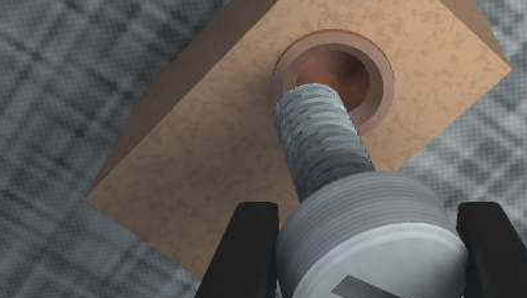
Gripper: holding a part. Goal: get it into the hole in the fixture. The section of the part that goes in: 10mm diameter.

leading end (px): [307, 111]
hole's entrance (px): [333, 89]
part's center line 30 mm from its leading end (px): [379, 288]
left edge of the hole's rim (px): [296, 87]
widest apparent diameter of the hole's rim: 74 px
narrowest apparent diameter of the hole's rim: 66 px
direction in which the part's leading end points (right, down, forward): [-0.28, -0.47, 0.84]
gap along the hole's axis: 11.5 mm
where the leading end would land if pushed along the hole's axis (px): [310, 74]
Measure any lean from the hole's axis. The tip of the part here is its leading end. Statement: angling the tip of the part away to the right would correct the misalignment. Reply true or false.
true
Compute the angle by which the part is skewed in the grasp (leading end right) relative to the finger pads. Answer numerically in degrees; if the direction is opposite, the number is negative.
-16
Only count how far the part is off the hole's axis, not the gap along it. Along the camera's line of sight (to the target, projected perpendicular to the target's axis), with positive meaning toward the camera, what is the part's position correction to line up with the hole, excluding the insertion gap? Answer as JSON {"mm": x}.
{"mm": -2.4}
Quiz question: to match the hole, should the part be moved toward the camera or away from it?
Away from it
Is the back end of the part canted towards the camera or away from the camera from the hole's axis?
away
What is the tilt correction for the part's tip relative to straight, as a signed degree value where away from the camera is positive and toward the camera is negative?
+7°
